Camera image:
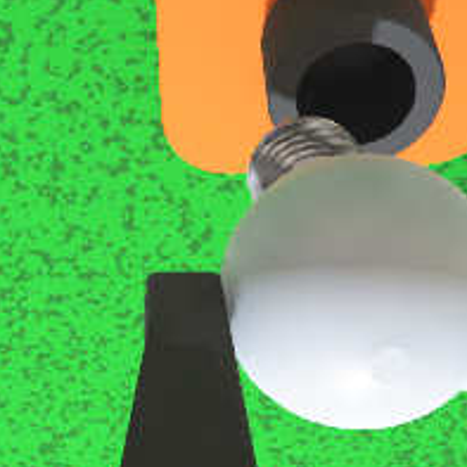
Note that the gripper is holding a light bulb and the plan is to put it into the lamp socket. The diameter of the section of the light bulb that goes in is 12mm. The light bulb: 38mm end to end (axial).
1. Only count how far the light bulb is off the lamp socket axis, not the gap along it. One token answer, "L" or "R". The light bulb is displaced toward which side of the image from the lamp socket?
L
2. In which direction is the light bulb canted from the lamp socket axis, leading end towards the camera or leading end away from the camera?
away
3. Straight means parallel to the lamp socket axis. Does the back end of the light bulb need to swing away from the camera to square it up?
Yes
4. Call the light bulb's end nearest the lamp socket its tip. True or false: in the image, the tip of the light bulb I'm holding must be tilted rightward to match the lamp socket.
True
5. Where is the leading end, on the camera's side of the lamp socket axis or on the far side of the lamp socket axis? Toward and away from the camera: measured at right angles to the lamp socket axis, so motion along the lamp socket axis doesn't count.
far side
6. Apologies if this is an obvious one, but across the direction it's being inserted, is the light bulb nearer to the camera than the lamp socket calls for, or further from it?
further
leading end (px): [303, 167]
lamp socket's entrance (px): [355, 96]
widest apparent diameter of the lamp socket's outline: 123 px
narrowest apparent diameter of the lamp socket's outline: 101 px
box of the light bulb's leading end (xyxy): [248, 115, 358, 216]
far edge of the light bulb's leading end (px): [313, 214]
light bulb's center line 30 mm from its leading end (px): [367, 313]
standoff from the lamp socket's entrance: 8.8 mm
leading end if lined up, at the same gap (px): [365, 139]
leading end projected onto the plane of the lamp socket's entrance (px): [296, 123]
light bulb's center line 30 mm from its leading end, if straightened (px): [330, 359]
